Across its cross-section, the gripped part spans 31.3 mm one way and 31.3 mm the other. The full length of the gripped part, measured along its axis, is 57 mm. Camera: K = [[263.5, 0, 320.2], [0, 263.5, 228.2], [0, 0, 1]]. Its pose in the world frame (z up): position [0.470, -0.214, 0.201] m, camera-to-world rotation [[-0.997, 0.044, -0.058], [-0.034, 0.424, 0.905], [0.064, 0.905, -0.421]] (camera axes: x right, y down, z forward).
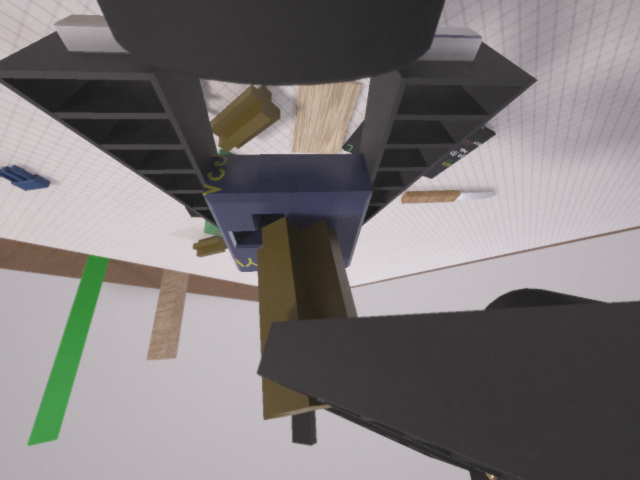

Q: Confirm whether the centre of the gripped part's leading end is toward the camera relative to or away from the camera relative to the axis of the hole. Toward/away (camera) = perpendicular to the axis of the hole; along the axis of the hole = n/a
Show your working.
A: Tip at [296, 240], hole at [273, 239]
Gap along the axis ≈ 2.1 mm
Pushed straight in, it lands at [296, 236]
Its miss has a component of 2.8 px toward the camera
Scale that way ≈ 1.33 px/mm
Offset = 2.8 / 1.33 = 2.1 mm
Final answer: Toward
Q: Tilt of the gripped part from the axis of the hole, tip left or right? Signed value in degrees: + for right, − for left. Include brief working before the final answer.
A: Tip at [296, 240]
50 mm back along its center line: [316, 380]
If it were straight, that would be at [298, 383]
The difference has a component of 17.3 px right
At about 3.39 px/mm, that's 17.3 / 3.39 = 5.1 mm
Its tail end leans asin(5.1 / 50) = 6° that way, so its tip points left
Final answer: -6
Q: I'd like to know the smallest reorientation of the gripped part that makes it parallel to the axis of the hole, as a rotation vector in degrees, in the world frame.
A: [-2, 6, 1]
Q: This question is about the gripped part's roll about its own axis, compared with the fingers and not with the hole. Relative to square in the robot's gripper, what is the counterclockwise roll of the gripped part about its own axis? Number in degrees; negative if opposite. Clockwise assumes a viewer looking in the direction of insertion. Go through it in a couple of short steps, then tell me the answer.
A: Across its tip, its midline runs from [264, 255] to [330, 225]
Square in the fingers, that would run from [256, 245] to [333, 236]
So it's rolled about 30° counterclockwise
Final answer: 30
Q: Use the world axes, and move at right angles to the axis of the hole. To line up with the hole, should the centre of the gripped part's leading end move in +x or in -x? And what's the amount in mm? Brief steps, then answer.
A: Move right ≈ -9.0 mm, along [-1.00, 0.09, 0.02]
Move away from the camera ≈ 2.1 mm, along [0.09, 0.98, 0.17]
x: -9.0 × -1.0 + 2.1 × 0.09 = 9.2 mm
Final answer: +x, 9.2 mm
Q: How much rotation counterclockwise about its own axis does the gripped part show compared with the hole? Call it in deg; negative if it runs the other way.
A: 30
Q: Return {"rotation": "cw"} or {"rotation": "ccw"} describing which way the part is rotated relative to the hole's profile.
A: {"rotation": "ccw"}
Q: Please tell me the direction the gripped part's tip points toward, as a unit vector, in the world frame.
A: [0.11, 0.20, -0.97]
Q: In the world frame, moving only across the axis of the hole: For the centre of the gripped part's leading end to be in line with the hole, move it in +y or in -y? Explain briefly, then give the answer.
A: Move right ≈ -9.0 mm, along [-1.00, 0.09, 0.02]
Move away from the camera ≈ 2.1 mm, along [0.09, 0.98, 0.17]
y: -9.0 × 0.09 + 2.1 × 0.98 = 1.2 mm
Final answer: +y
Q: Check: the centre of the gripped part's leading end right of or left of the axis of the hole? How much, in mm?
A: Right, 9.0 mm
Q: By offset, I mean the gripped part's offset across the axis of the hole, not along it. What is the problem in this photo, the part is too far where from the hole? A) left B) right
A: B
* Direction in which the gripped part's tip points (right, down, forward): [-0.17, -0.79, 0.58]
